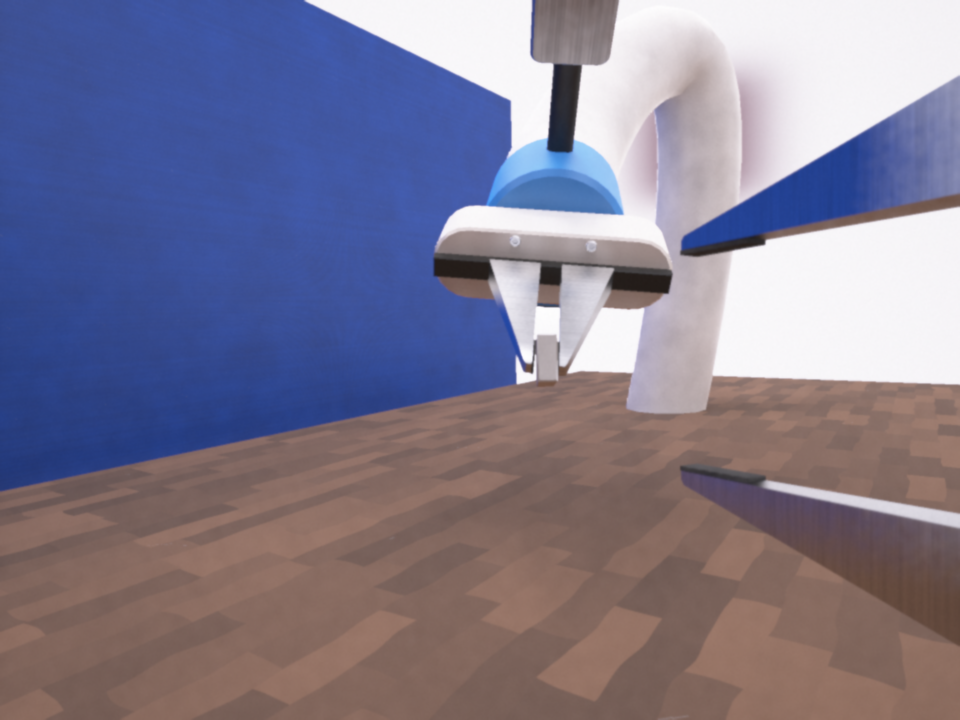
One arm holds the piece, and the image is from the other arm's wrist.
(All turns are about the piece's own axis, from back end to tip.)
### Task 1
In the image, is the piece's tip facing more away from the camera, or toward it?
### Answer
toward
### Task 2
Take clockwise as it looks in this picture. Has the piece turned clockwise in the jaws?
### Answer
no
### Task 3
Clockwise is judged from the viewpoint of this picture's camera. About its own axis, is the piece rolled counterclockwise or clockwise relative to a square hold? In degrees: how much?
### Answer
counterclockwise, 6°
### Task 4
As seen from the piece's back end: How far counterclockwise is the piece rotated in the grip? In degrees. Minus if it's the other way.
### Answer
-6
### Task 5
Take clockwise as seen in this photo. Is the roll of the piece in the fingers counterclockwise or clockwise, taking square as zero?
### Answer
counterclockwise
